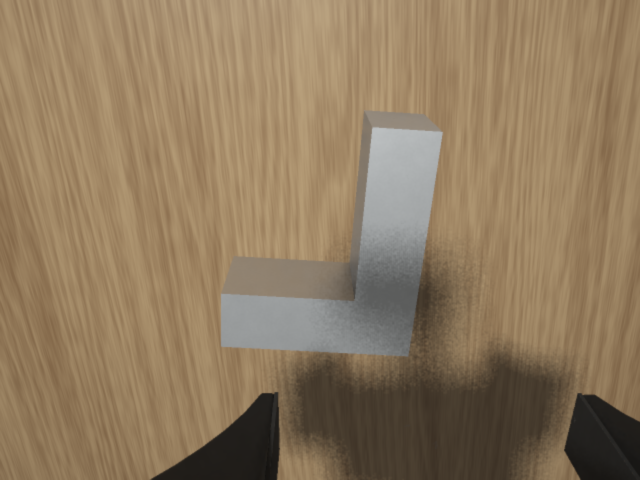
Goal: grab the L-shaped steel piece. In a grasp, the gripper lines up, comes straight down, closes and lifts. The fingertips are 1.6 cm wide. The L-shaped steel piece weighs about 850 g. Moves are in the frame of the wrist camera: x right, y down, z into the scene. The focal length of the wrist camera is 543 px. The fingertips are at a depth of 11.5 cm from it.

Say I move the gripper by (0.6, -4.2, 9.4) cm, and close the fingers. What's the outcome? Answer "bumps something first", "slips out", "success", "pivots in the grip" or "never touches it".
success

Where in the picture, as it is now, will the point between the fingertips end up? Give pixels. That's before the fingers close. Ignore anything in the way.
(393, 231)

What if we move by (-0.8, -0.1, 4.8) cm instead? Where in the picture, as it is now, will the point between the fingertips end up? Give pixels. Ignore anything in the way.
(367, 365)

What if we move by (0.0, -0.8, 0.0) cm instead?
(425, 385)

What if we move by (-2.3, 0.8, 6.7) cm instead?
(319, 379)

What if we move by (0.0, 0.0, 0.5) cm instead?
(420, 413)
